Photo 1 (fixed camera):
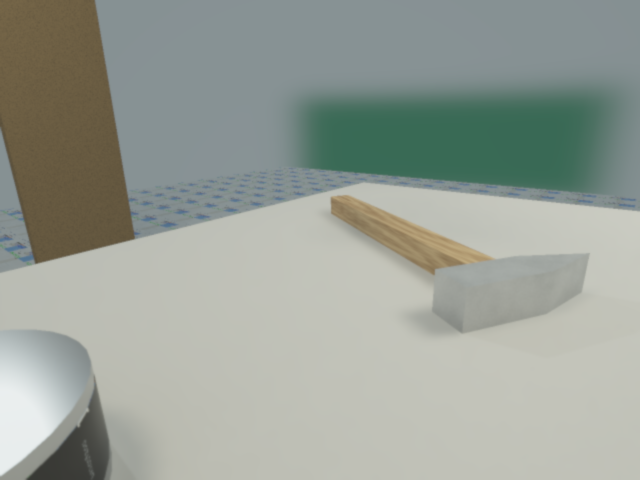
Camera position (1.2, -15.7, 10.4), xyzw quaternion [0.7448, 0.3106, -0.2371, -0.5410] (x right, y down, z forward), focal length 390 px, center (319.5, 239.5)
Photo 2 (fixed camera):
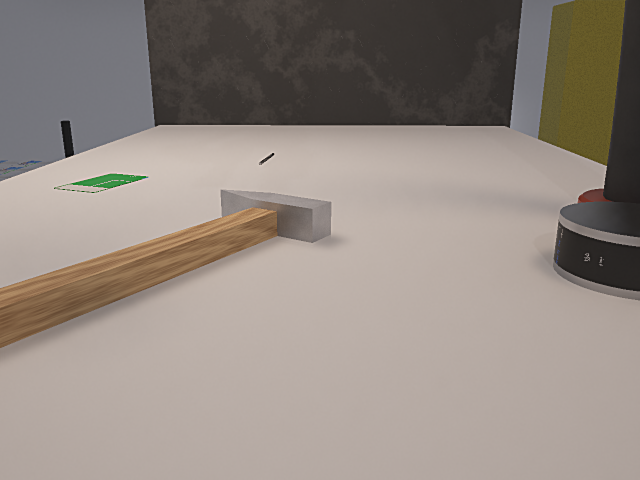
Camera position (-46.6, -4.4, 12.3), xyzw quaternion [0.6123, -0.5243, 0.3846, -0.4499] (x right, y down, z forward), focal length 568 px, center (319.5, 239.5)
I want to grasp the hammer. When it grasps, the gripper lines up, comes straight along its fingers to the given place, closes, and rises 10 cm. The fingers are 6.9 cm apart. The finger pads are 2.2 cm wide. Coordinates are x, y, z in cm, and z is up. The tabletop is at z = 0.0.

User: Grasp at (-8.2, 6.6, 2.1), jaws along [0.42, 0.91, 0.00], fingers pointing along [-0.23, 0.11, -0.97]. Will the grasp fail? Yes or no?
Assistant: Yes

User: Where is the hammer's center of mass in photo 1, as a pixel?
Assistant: (484, 276)
